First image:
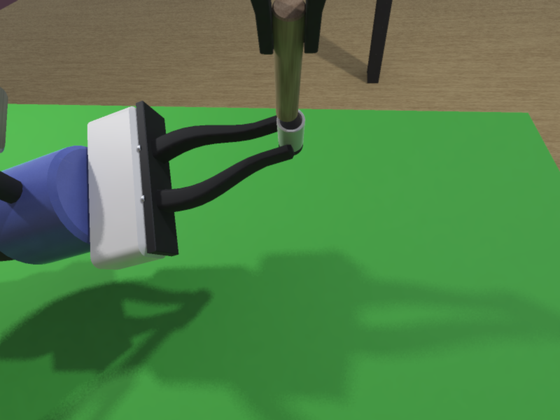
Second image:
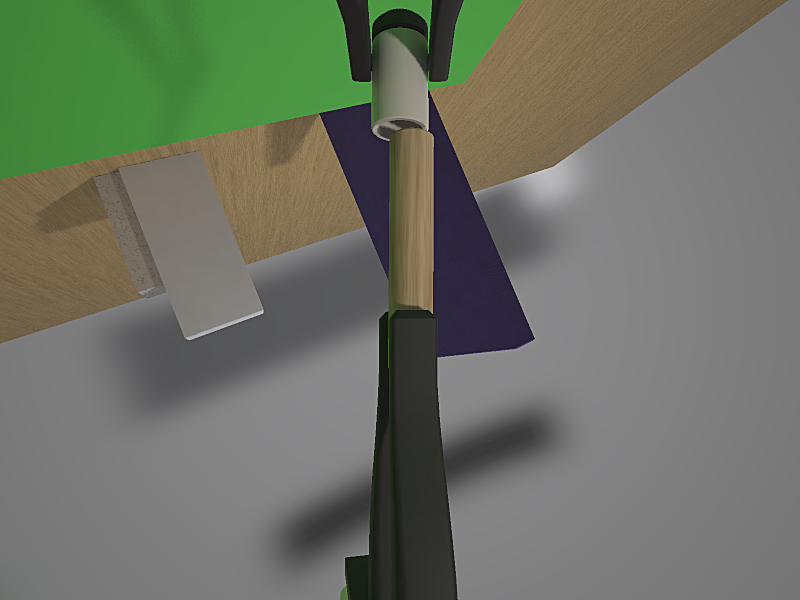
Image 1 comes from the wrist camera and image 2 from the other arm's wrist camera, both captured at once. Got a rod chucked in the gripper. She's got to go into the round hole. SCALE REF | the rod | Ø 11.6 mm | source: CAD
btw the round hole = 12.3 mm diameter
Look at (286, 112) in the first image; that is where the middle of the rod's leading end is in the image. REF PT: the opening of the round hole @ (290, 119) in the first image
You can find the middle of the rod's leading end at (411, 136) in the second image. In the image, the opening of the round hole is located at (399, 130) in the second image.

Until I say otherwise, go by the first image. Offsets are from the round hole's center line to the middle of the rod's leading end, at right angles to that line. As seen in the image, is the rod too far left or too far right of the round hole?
Too far left
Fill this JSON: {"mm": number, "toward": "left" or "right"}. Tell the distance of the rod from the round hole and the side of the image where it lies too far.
{"mm": 2, "toward": "left"}
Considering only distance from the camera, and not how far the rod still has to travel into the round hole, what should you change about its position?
Move it closer to the camera
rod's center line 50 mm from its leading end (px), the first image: (288, 34)
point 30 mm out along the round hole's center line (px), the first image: (290, 81)
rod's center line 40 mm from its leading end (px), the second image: (410, 287)
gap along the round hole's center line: 2 mm
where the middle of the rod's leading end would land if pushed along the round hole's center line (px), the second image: (411, 128)
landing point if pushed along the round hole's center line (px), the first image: (287, 115)
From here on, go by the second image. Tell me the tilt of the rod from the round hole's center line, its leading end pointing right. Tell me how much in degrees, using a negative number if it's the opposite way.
0
